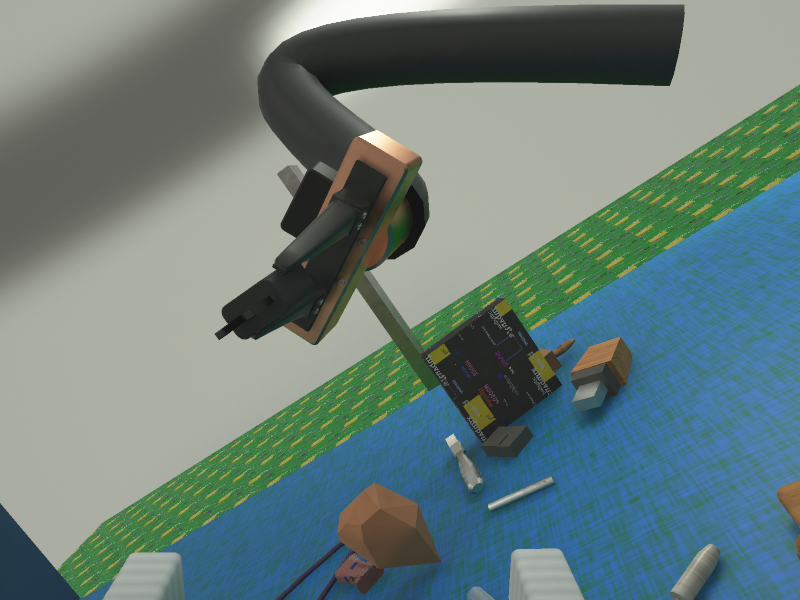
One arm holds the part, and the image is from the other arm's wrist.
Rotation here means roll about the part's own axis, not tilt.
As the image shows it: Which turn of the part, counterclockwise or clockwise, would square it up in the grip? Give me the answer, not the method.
Counterclockwise
